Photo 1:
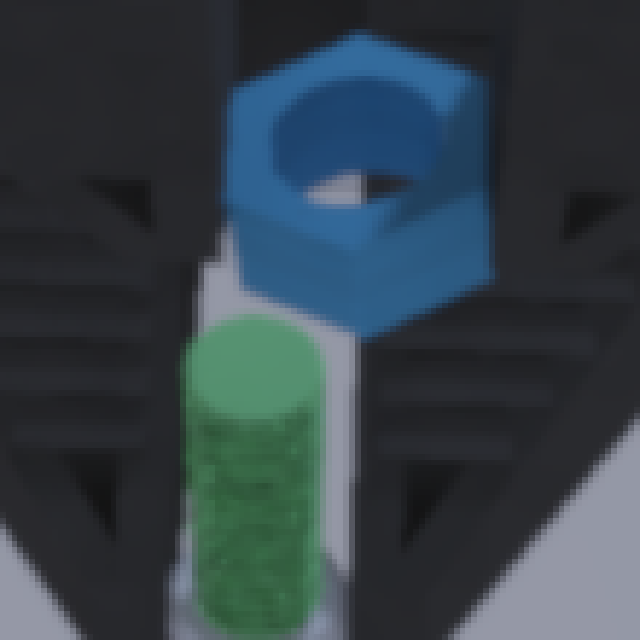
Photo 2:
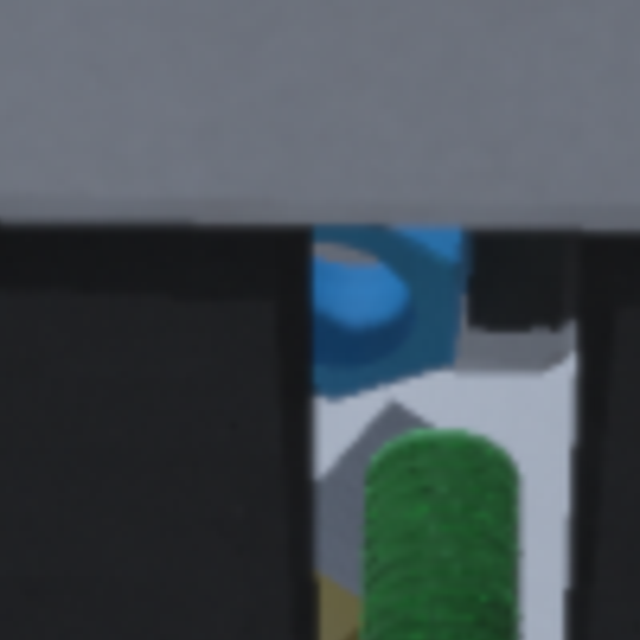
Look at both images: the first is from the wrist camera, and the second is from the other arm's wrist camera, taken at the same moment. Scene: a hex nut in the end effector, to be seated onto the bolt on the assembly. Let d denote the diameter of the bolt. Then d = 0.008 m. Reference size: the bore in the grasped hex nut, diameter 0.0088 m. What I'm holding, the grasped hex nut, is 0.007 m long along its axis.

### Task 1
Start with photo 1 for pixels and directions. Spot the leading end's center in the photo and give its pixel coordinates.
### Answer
[367, 234]
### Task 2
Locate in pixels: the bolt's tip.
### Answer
[254, 366]
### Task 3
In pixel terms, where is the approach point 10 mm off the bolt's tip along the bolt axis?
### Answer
[253, 245]
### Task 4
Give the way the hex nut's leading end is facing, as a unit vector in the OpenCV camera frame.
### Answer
[0.11, 0.56, 0.82]
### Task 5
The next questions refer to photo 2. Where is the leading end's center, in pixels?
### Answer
[328, 306]
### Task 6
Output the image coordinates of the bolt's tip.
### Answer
[443, 479]
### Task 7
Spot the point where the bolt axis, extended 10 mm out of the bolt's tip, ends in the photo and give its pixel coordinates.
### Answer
[445, 324]
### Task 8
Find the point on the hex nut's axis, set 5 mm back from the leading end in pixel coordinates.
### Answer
[342, 230]
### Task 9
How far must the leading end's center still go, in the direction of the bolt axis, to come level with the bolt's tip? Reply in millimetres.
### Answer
11 mm
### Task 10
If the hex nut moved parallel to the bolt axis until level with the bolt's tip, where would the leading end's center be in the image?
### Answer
[323, 470]
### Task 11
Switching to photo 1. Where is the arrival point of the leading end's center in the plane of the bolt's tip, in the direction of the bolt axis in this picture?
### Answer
[363, 363]
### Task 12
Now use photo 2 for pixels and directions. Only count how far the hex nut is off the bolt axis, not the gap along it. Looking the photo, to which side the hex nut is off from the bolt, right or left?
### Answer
Left
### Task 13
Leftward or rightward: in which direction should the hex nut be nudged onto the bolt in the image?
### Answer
Rightward
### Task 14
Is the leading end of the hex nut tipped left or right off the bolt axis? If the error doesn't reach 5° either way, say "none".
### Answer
Left
